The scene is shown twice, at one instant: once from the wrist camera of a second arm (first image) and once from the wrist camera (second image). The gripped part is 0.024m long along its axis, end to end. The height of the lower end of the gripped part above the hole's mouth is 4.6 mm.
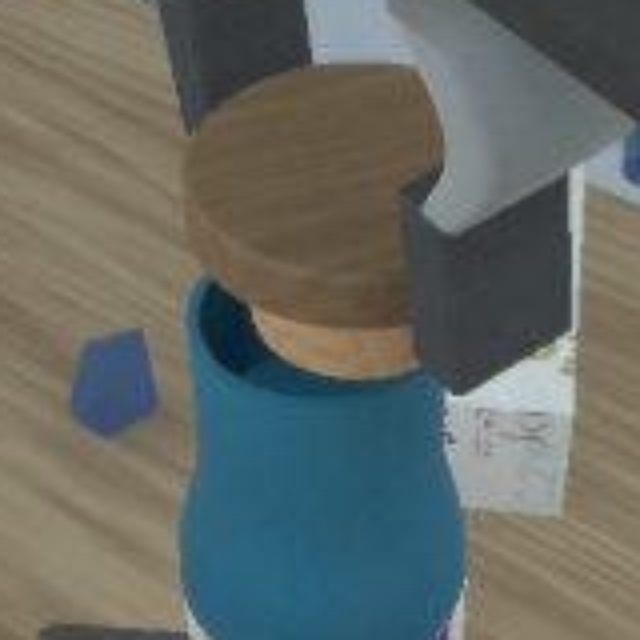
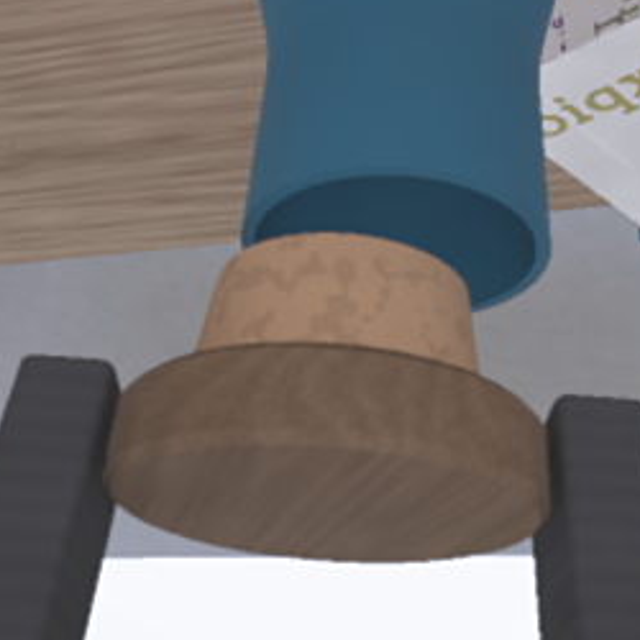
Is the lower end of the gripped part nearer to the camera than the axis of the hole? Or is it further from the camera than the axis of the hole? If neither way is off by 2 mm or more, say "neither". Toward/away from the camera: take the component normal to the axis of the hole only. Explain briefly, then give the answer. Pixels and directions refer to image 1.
Image 1: leading end at [360, 301], hole at [318, 311]
Image 2: leading end at [343, 297], hole at [394, 253]
Let g be the gap along the axis, d the offset away from image 1's camera, and s the offset to the right in image 1
s ≈ 5.7 mm
In image 1 it looks 1.3 mm out along the axis: 0.73 g + 0.68 d - 0.01 s = 1.3
In image 2 it looks -5.8 mm across the axis (right is positive): 0.8 d - 0.6 s = -5.8
Solving: g = 4.6 mm, d = -3.0 mm
Final answer: nearer

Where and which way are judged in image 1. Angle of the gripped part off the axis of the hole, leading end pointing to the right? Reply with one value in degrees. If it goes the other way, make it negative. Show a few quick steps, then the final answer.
Leading end at [360, 301]
20 mm back along its center line: [360, 184]
If it were straight, that would be at [360, 183]
The difference has a component of 0.1 px to the left
At about 7.92 px/mm, that's 0.1 / 7.92 = 0.0 mm
Its back end leans asin(0.0 / 20) = 0° that way
Final answer: 0

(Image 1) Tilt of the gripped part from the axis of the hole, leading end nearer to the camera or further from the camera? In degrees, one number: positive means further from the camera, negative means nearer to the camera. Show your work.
If it were straight, the gripped part would be seen about 48° from end-on
It's seen about 47° from end-on
Its back end leans 48 - 47 = 1° nearer to the camera, so its leading end points further from the camera
Final answer: 1

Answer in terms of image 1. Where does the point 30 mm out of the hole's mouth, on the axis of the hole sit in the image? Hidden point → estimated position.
[314, 135]

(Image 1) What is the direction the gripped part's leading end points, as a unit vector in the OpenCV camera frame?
[0.00, 0.78, 0.63]

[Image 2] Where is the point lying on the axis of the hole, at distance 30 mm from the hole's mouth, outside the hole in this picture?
[383, 524]

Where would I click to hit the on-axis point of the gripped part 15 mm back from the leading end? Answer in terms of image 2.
[332, 425]

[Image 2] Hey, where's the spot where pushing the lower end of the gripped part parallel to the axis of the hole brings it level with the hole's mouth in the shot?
[345, 262]

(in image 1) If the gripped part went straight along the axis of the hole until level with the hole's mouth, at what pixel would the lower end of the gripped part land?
[360, 326]

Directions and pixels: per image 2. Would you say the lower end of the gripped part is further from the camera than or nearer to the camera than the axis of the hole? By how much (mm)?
3.0 mm further

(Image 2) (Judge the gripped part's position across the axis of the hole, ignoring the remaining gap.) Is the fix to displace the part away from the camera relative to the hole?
No
